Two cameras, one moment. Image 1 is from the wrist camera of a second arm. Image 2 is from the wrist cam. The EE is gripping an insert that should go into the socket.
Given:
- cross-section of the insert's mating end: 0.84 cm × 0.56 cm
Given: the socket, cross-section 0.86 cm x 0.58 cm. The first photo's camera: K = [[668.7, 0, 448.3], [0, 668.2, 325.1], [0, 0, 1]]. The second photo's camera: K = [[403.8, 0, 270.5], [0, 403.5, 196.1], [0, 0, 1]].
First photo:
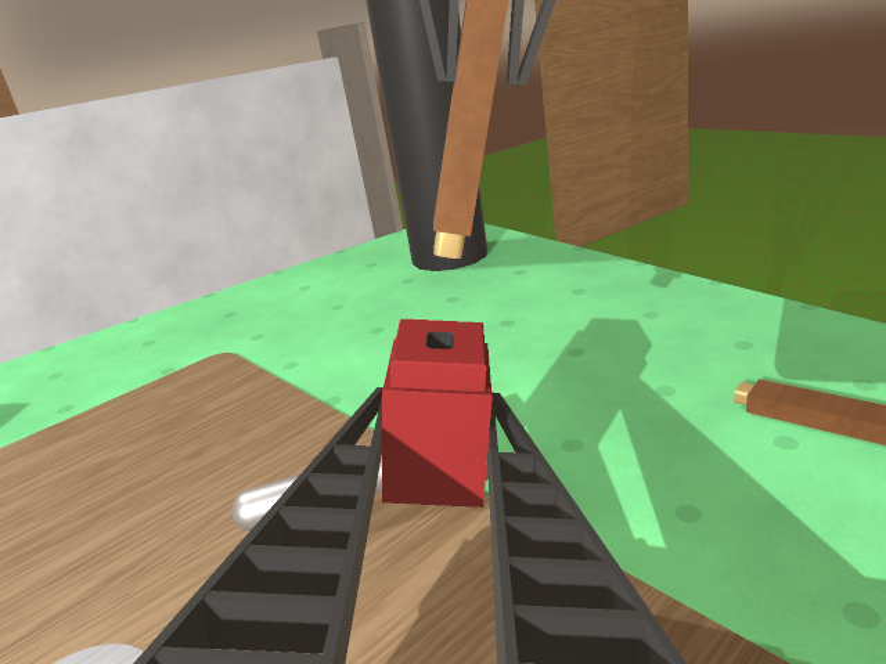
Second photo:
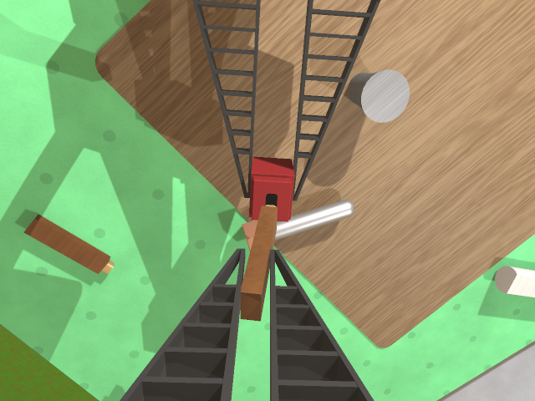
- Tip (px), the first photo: (447, 254)
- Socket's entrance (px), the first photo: (440, 340)
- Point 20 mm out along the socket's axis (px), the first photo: (443, 252)
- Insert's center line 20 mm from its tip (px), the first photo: (462, 152)
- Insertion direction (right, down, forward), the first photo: [-0.04, 0.91, 0.40]
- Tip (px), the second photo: (270, 212)
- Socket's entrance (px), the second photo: (271, 201)
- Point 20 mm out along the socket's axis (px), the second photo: (271, 218)
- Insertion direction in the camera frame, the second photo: [0.00, -0.39, 0.92]
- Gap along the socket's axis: 21 mm
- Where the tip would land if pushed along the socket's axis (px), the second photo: (270, 194)
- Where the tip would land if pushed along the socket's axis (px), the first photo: (443, 347)
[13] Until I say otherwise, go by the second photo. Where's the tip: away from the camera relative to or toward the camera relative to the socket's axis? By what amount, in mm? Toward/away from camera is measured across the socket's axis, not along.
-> 4 mm toward
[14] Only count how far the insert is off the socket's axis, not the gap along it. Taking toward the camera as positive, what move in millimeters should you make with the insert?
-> -4 mm
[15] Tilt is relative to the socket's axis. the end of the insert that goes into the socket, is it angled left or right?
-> right
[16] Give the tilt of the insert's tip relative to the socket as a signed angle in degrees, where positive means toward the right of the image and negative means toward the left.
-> +7°
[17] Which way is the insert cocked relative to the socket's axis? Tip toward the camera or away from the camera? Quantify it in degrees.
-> 7 degrees toward
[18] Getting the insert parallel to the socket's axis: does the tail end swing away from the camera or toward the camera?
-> Toward
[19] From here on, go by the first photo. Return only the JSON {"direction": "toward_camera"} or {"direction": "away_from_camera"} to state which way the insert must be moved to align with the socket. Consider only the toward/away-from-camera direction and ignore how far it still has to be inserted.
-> {"direction": "away_from_camera"}
